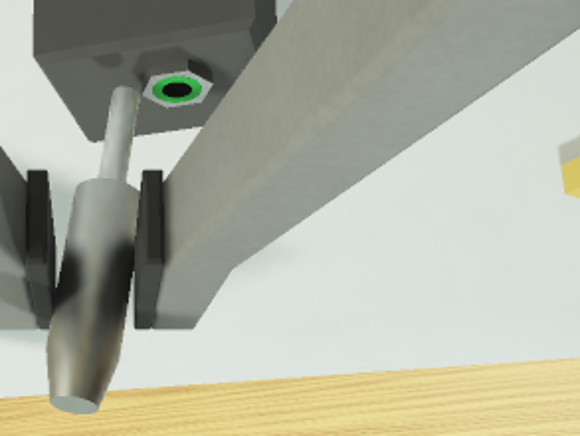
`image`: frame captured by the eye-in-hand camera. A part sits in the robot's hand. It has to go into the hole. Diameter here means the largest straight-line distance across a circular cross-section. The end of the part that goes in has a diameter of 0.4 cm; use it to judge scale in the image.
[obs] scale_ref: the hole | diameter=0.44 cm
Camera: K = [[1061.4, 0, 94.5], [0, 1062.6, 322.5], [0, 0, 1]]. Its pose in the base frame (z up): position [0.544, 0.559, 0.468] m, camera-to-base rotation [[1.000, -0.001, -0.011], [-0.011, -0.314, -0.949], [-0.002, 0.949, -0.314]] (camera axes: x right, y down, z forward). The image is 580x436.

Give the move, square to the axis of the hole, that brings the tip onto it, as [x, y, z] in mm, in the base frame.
[7.3, -0.3, 0.0]
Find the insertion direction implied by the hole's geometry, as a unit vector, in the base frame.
[0.00, 0.00, -1.00]
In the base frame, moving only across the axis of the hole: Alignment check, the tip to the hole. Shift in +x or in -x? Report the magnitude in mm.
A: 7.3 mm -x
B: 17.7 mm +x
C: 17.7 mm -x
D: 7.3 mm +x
D
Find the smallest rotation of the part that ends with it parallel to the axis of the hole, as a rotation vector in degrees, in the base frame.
[6, 8, 0]
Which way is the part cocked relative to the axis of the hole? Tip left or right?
Right
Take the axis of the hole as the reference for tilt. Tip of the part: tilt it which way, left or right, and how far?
8° to the left
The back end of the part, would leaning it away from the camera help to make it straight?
Yes
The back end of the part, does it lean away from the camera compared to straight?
No
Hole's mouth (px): x=177, y=89
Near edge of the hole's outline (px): x=177, y=81
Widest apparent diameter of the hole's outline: 30 px
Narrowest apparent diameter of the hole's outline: 16 px
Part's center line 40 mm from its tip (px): x=84, y=341
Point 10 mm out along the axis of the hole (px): x=178, y=151
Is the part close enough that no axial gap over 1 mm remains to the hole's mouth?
Yes
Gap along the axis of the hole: 0.4 mm
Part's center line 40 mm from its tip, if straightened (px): x=129, y=356
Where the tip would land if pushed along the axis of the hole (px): x=126, y=88
